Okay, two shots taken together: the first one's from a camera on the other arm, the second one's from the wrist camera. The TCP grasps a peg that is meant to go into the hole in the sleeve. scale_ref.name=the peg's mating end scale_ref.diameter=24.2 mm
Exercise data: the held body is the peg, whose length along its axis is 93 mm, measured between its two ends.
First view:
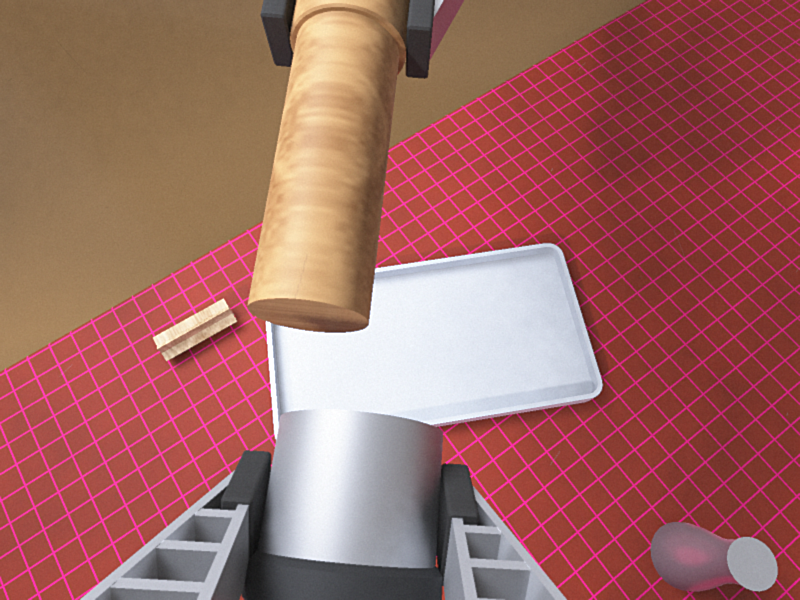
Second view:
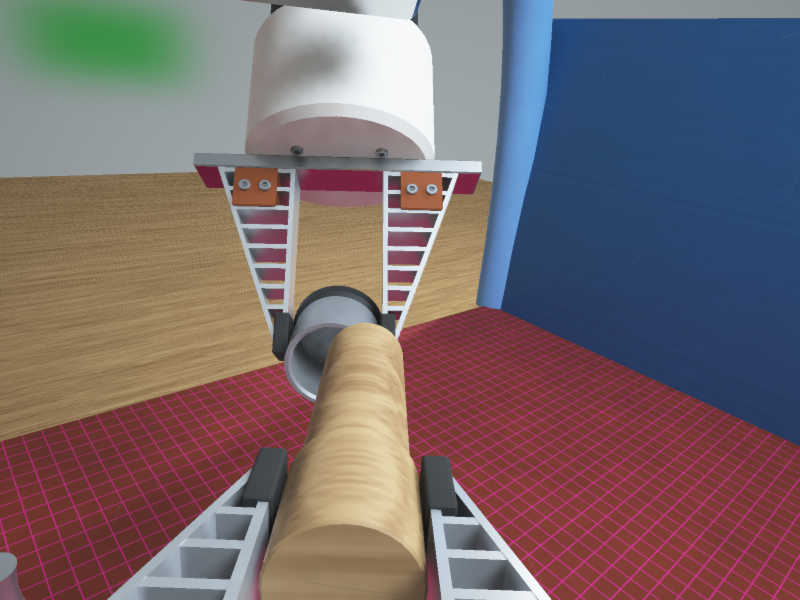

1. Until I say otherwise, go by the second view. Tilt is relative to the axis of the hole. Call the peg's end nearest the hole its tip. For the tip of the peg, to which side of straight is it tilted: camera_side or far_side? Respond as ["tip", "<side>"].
["tip", "far_side"]

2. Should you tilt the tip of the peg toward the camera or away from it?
toward

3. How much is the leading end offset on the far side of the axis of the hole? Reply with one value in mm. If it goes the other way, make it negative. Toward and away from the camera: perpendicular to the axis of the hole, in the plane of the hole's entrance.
-15

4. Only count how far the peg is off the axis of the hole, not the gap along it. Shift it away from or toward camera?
Away
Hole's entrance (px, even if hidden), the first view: (362, 427)
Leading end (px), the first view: (309, 317)
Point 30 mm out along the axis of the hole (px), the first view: (377, 296)
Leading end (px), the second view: (365, 358)
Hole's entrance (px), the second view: (331, 365)
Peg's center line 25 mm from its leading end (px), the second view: (361, 394)
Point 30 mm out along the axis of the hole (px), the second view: (322, 413)
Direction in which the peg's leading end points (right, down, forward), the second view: [-0.02, -0.30, 0.95]
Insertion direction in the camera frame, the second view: [-0.02, -0.38, 0.92]
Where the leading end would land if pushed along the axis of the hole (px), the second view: (367, 333)
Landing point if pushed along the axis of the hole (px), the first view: (294, 408)

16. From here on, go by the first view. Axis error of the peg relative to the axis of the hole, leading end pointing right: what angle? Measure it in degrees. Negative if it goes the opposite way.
0
